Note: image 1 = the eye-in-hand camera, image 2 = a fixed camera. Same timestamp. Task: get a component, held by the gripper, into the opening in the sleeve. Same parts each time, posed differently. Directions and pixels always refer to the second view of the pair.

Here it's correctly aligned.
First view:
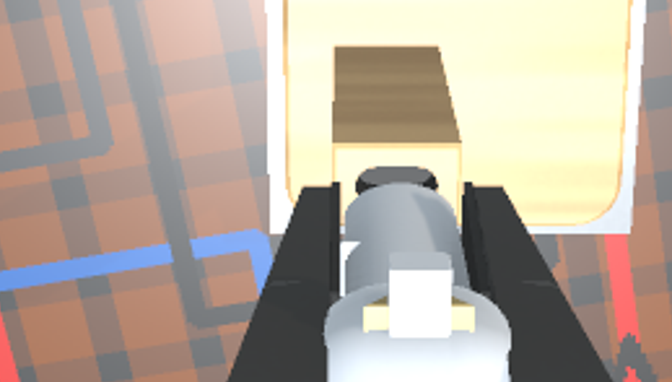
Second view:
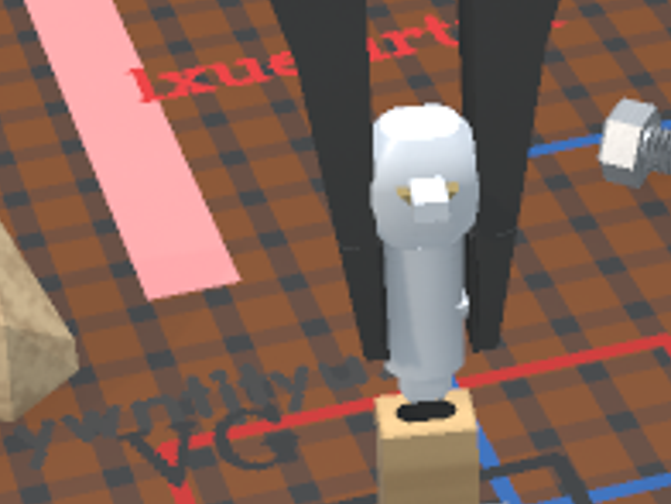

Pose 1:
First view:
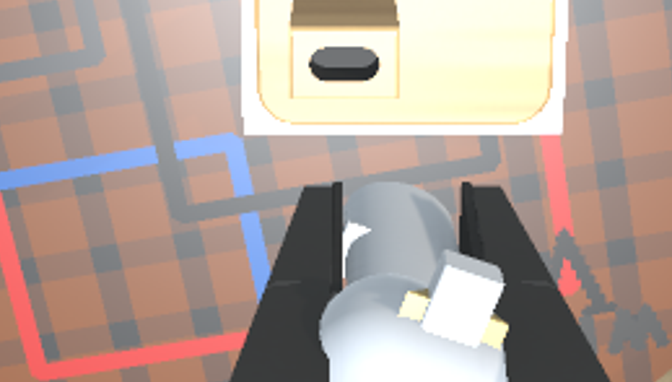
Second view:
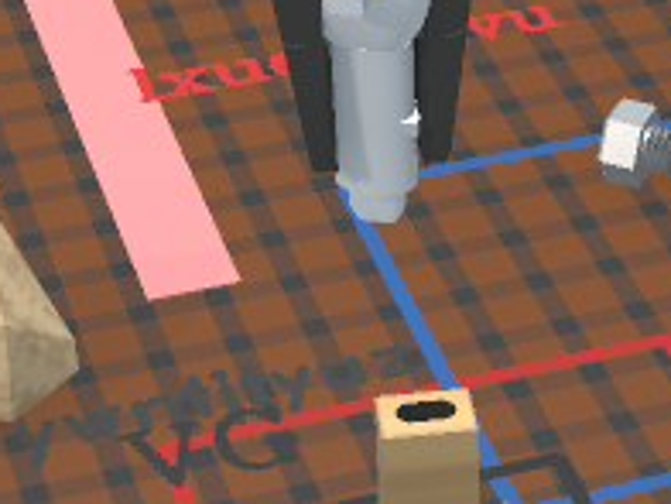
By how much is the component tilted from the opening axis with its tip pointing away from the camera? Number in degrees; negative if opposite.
+0.1
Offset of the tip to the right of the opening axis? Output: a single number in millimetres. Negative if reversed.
-5.4
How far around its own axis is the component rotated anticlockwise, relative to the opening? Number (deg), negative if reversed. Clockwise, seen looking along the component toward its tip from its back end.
-20.1
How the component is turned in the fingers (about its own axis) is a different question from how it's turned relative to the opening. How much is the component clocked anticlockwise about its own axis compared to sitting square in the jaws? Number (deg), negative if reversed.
-20.1
